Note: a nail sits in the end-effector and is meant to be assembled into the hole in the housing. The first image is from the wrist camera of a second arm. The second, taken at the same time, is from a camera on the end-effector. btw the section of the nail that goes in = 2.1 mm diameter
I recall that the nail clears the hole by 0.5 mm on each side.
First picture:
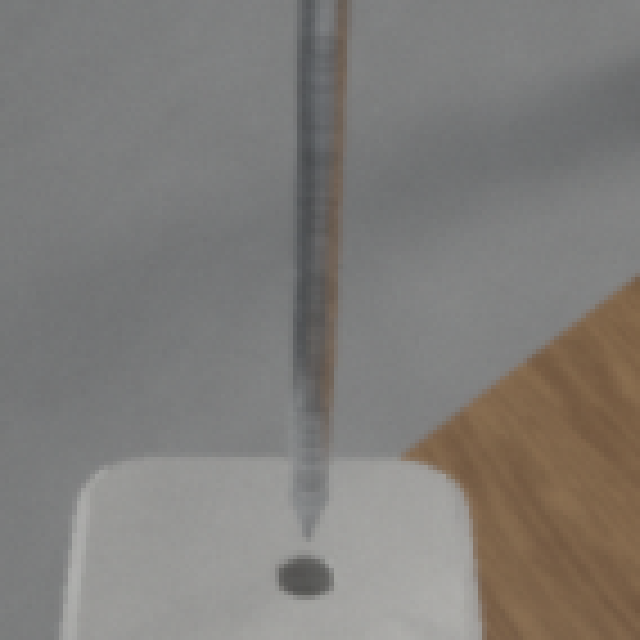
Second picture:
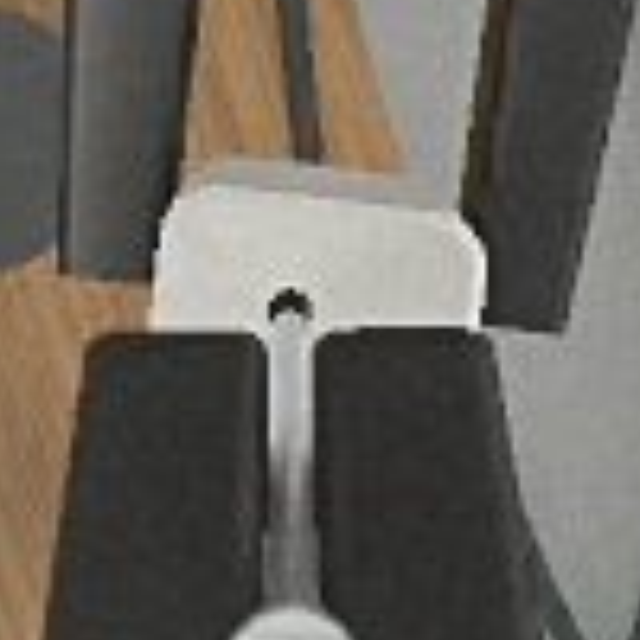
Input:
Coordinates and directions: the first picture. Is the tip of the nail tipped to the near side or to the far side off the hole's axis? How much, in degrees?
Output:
0.1 deg to the near side
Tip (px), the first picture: (307, 536)
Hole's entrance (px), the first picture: (306, 574)
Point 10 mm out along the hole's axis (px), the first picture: (310, 446)
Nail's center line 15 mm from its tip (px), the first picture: (314, 325)
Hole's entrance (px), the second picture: (289, 311)
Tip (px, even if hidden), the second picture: (289, 318)
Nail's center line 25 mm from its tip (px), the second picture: (290, 384)
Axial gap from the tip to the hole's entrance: 0.31 cm
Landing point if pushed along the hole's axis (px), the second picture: (289, 311)
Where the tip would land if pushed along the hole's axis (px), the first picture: (306, 574)
